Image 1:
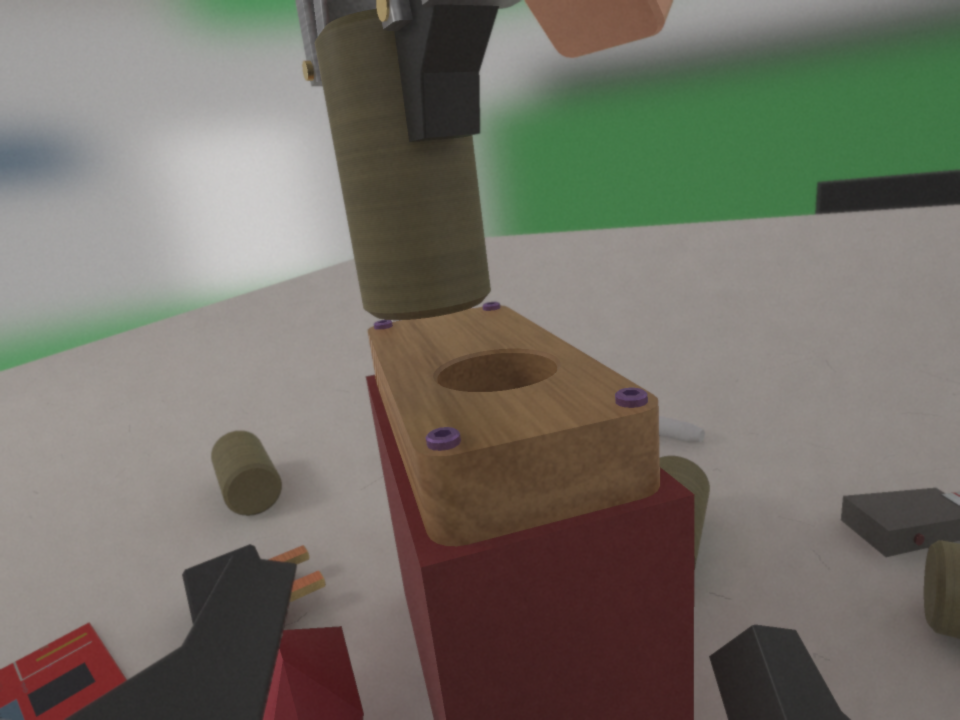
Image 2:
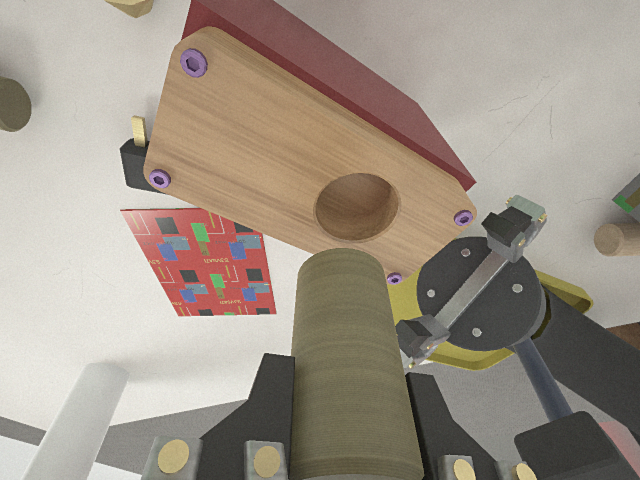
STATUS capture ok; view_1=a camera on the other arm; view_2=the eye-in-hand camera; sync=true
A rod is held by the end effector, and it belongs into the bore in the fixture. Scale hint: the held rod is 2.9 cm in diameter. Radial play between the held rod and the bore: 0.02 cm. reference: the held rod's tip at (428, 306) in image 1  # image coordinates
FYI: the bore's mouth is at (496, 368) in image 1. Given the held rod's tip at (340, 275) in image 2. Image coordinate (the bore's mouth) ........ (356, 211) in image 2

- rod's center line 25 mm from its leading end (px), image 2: (344, 342)
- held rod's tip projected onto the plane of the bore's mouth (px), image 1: (439, 381)
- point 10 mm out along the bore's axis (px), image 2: (360, 229)
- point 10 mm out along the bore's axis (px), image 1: (492, 328)
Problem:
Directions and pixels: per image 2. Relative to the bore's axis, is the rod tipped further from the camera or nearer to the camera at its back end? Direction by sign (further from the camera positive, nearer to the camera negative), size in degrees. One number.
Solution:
-1
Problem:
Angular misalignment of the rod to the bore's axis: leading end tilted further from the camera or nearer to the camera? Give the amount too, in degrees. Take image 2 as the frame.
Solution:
further, 1 degree
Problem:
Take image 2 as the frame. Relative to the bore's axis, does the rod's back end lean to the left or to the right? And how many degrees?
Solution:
left, 1 degree
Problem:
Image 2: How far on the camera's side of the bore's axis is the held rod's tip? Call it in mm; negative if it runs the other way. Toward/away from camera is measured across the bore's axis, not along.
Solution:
-12
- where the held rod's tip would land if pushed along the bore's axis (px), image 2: (337, 239)
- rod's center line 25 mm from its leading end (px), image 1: (411, 192)
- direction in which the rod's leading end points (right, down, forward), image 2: [0.01, -0.66, 0.75]
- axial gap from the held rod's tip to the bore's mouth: 18 mm
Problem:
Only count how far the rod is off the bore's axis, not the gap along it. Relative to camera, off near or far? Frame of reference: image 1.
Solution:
Near
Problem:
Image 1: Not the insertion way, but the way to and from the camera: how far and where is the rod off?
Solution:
4 mm too close to the camera
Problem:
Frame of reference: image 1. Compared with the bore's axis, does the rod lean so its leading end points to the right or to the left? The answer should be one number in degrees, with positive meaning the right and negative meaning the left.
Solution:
1
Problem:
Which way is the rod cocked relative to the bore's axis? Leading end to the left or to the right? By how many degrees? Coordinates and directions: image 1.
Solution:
right, 1 degree
